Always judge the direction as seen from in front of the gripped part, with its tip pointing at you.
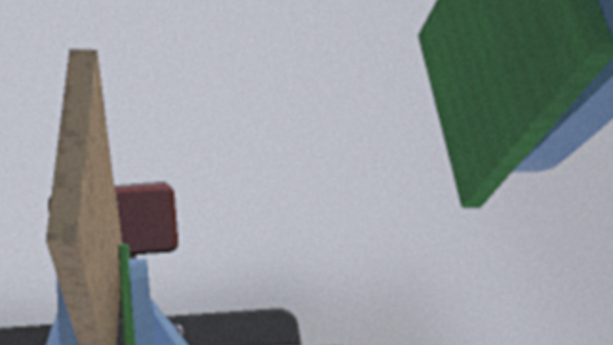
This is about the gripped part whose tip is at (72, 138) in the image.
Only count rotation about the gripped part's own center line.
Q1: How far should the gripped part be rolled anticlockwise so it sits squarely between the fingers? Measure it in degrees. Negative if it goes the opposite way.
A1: 8.1
